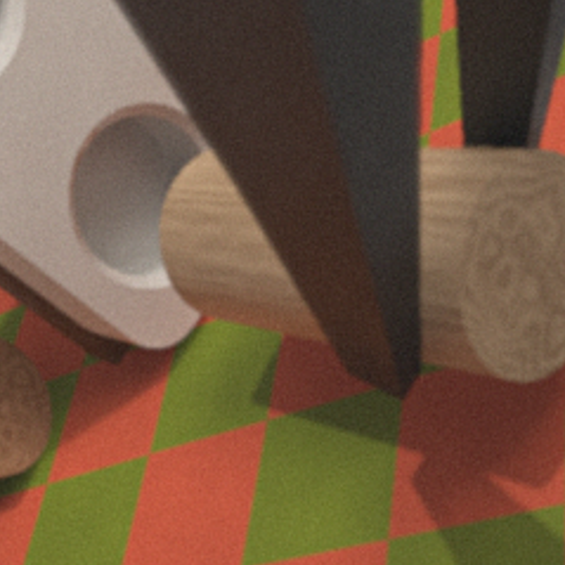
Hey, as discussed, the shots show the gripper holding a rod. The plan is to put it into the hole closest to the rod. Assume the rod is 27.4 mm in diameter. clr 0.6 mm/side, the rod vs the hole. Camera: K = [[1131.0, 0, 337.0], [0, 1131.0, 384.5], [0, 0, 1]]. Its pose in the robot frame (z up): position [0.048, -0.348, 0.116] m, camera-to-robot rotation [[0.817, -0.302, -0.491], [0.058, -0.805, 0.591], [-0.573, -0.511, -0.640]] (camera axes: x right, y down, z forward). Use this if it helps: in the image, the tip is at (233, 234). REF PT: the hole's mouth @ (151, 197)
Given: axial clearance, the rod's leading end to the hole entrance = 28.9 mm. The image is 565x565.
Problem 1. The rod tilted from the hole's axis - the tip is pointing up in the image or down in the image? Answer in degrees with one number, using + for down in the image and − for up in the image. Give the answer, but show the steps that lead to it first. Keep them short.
Tip at (233, 234)
50 mm back along its center line: (470, 259)
If it were straight, that would be at (468, 267)
The difference has a component of 7.6 px up in the image
At about 8.06 px/mm, that's 7.6 / 8.06 = 0.9 mm
Its rear end leans asin(0.9 / 50) = 1° that way, so its tip points down in the image
So: 1
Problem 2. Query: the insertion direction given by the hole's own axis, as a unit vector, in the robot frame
[-0.84, 0.54, 0.00]
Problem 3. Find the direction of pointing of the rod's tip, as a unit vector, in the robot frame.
[-0.85, 0.53, -0.01]
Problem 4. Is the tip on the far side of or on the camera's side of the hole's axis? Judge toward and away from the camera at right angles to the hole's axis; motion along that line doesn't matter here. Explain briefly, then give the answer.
Tip at (233, 234), hole at (151, 197)
Gap along the axis ≈ 28.9 mm
Pushed straight in, it lands at (136, 220)
Its miss has a component of 12.7 px towards the camera
Scale that way ≈ 4.9 px/mm
Offset = 12.7 / 4.9 = 2.6 mm
So: Camera's side
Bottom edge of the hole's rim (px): (143, 277)
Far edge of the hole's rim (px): (217, 206)
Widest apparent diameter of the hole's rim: 163 px
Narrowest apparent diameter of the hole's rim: 138 px
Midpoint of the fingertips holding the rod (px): (443, 275)
